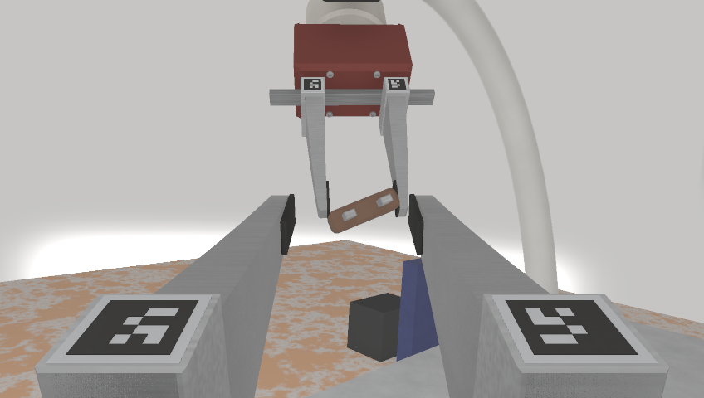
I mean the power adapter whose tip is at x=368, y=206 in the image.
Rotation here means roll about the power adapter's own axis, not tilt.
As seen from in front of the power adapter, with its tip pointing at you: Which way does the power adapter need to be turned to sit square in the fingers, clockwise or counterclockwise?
clockwise
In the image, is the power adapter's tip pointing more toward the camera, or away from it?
toward
